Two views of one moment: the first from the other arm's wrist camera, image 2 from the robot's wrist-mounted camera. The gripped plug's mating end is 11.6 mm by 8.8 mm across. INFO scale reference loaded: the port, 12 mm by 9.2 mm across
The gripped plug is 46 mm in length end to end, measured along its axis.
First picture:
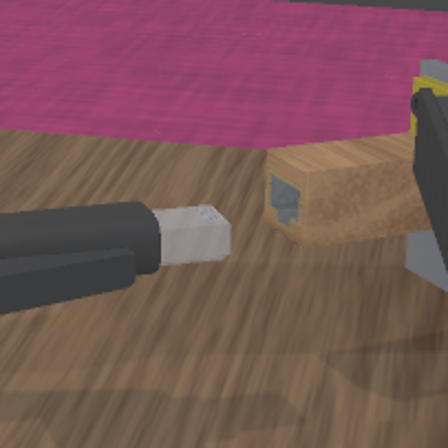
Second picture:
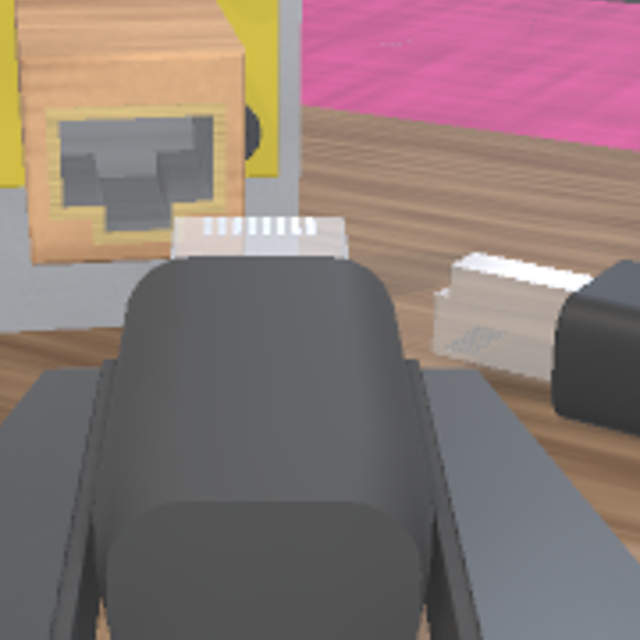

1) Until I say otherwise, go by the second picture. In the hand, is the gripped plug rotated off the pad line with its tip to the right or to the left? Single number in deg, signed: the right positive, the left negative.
0

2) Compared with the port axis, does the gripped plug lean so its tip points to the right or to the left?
right

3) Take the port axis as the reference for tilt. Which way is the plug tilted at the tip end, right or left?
Right

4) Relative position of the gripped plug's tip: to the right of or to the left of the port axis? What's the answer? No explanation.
right

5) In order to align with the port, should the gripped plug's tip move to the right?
no

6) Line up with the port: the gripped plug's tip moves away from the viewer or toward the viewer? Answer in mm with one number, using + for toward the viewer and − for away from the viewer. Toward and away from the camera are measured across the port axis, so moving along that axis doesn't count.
4.2

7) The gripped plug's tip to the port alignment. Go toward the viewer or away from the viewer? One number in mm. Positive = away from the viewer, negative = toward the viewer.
-4.2

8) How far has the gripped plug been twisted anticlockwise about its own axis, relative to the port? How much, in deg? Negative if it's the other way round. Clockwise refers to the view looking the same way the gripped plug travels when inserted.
0

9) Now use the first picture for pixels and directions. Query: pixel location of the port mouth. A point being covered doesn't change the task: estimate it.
(284, 198)

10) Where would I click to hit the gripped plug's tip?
(220, 229)

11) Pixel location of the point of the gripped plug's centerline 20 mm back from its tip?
(124, 238)

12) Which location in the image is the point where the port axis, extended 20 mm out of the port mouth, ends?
(199, 209)

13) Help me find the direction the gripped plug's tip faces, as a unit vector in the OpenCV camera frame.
[0.95, -0.08, 0.30]

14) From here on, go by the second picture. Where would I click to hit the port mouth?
(137, 161)

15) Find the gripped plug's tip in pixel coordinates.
(258, 260)

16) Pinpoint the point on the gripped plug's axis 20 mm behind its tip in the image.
(260, 375)

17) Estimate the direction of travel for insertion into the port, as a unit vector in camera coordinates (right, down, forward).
[-0.13, -0.41, 0.90]

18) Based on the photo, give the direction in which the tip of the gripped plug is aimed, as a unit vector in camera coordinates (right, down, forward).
[0.00, -0.43, 0.90]

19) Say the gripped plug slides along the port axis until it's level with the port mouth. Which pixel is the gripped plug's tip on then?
(226, 183)

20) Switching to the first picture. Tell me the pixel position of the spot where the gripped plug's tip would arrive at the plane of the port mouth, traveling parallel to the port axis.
(301, 218)
